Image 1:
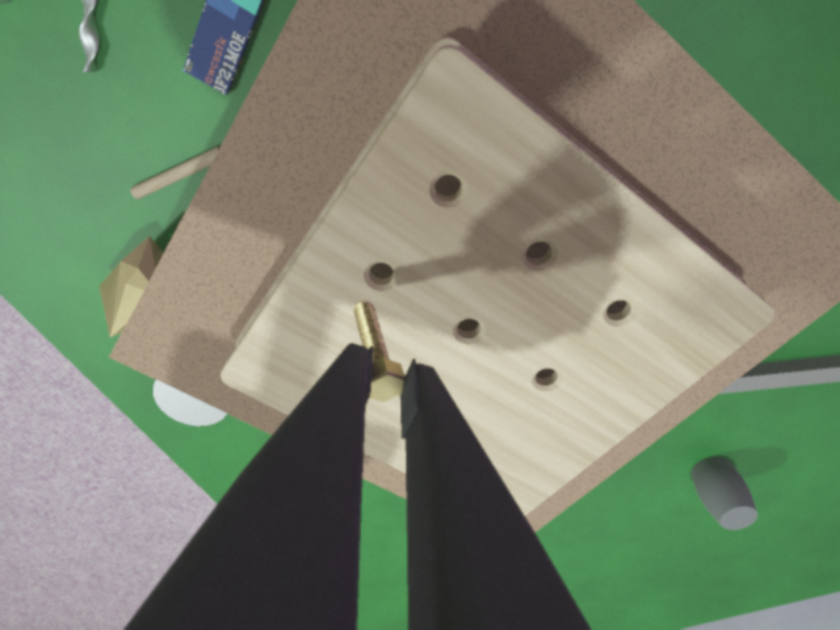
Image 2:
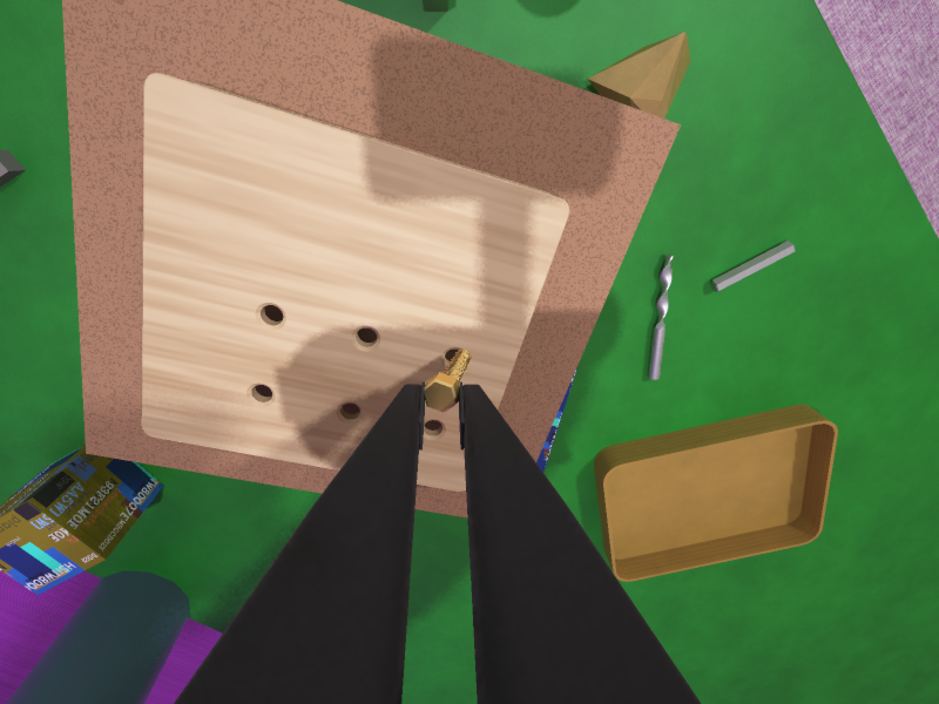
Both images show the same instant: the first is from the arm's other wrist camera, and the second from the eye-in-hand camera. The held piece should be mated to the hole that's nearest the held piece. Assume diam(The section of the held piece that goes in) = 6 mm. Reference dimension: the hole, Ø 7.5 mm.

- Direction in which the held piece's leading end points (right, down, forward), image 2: [0.21, -0.36, 0.91]
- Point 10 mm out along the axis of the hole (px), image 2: (455, 372)
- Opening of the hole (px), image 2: (454, 359)

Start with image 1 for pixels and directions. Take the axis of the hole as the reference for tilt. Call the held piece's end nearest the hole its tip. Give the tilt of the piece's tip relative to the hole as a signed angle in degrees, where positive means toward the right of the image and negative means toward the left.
-15°
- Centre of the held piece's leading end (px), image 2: (463, 357)
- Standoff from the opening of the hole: 10.5 mm
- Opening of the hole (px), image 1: (381, 276)
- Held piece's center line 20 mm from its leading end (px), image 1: (377, 359)

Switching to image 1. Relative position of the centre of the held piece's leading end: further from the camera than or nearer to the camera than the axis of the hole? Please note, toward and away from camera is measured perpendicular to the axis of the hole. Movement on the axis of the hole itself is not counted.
Further

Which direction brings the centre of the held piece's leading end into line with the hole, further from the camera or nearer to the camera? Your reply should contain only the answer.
Nearer
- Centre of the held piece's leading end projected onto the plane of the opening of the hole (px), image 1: (367, 289)

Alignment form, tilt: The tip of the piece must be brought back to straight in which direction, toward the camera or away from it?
The tip must be brought back 6° away from the camera.

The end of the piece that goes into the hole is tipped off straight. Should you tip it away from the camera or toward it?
away
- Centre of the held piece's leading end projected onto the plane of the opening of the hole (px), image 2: (461, 344)

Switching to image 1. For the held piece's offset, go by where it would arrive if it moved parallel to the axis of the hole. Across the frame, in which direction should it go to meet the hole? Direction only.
right

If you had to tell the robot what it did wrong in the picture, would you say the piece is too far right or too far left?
I'd say it's too far left.
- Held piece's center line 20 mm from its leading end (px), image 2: (448, 382)
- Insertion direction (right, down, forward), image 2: [-0.07, -0.42, 0.91]
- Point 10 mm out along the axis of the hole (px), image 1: (379, 293)
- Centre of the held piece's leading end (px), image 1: (364, 308)

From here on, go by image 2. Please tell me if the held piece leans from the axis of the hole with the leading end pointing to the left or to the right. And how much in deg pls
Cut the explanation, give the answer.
16° right

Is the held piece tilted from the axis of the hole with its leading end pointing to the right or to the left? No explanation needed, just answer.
Right

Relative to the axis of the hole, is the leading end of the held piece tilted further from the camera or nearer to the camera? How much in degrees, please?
5° further

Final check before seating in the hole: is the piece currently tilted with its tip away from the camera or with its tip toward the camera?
It is tilted with its tip 5° away from the camera.
